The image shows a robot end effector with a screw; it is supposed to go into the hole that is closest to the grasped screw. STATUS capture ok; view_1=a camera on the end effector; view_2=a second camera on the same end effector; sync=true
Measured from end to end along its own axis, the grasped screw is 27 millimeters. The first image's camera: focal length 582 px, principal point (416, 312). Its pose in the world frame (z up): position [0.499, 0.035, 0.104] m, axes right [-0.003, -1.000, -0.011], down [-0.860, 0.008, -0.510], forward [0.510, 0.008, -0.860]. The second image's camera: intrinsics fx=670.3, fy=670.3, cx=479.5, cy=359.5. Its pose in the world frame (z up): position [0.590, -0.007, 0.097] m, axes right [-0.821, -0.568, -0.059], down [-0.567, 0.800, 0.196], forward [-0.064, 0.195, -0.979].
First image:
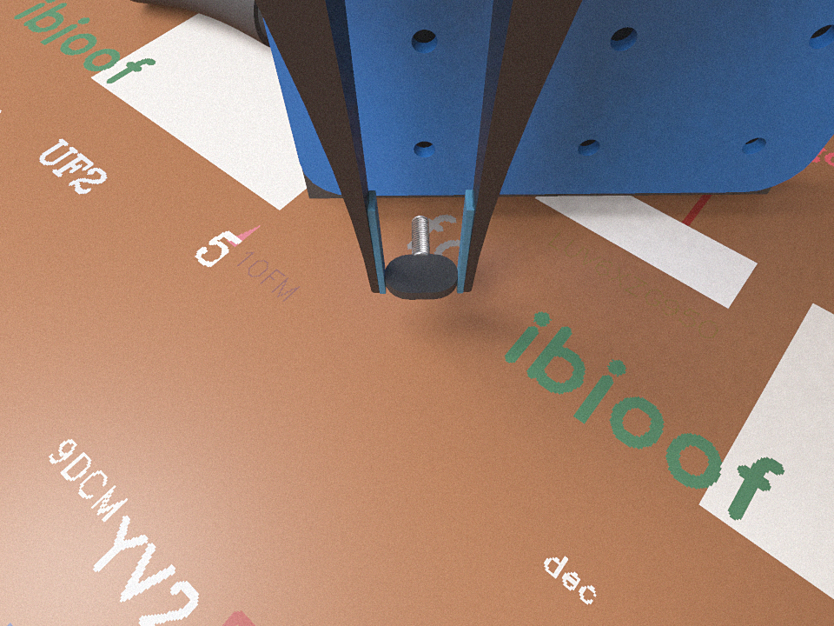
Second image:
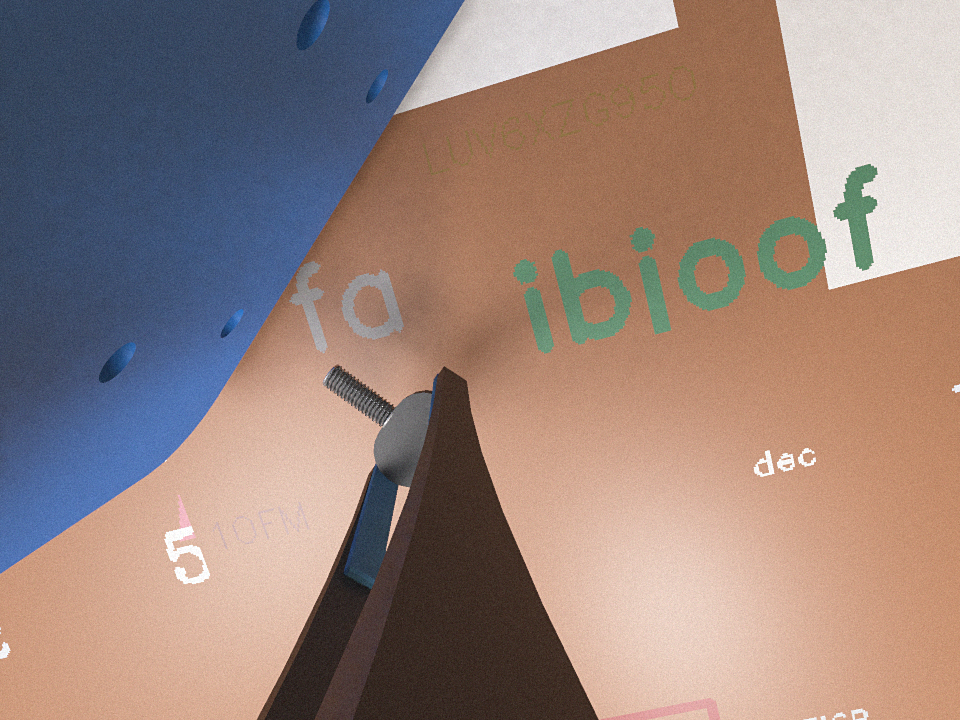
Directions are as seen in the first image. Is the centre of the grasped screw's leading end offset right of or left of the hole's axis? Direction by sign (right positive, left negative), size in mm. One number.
-1.3
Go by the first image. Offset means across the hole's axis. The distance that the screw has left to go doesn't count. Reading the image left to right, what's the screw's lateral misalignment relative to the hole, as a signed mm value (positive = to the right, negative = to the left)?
-1.3 mm
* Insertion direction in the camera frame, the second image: [-0.82, -0.57, -0.06]
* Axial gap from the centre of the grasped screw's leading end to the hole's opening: 17.3 mm
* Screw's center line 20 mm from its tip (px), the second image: (417, 437)
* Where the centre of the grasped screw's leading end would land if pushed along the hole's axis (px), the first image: (419, 175)
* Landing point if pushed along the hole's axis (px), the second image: (251, 321)
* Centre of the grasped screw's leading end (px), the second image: (330, 374)
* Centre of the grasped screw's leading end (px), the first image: (420, 221)
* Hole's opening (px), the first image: (424, 149)
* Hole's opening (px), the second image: (232, 323)
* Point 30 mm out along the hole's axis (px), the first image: (425, 234)
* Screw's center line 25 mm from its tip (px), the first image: (421, 290)
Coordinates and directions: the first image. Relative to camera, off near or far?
Far
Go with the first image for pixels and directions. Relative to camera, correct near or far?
Near
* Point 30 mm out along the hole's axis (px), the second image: (379, 423)
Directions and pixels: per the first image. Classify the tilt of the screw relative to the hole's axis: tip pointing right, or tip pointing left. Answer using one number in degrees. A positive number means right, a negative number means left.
-1
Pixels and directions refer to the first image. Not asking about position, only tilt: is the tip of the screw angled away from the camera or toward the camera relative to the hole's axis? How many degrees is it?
Away, 7 degrees
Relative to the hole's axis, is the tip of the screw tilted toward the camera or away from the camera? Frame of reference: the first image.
Away
